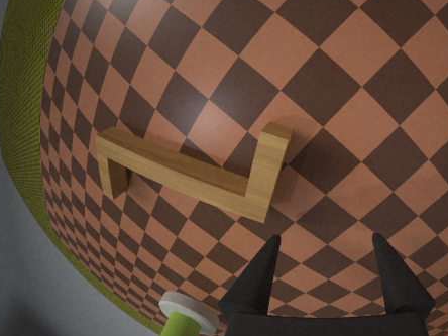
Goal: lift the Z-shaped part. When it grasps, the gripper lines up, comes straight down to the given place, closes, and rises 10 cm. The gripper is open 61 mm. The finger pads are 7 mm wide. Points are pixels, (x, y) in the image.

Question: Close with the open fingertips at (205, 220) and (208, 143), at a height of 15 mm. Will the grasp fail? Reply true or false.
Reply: false
